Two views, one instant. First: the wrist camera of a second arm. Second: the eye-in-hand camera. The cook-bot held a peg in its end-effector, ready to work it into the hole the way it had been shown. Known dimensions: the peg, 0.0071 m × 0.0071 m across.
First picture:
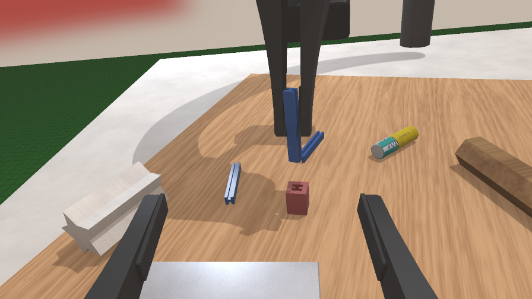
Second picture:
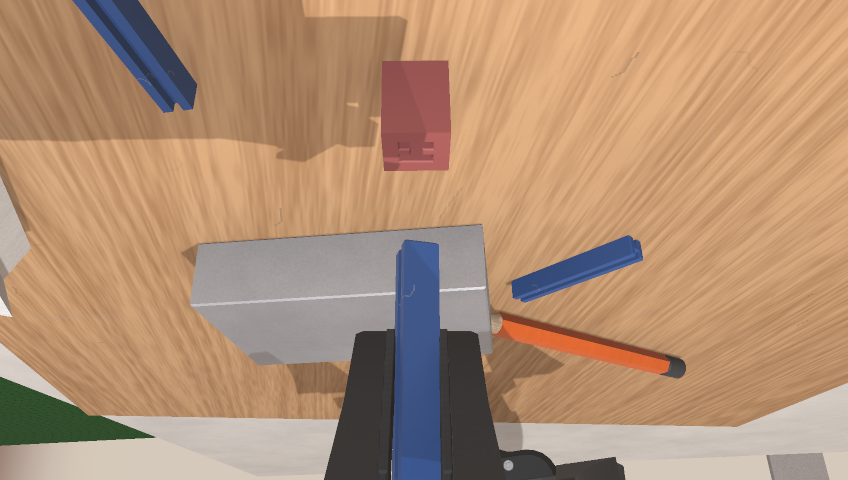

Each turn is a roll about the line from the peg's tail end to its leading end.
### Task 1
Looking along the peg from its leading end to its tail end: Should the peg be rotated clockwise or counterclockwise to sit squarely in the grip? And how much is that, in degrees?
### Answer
Clockwise, 15°
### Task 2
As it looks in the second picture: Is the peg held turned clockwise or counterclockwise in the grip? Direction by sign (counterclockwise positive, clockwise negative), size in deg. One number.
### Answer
-15
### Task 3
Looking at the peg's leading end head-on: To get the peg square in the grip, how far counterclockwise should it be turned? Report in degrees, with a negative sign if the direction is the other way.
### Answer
-15
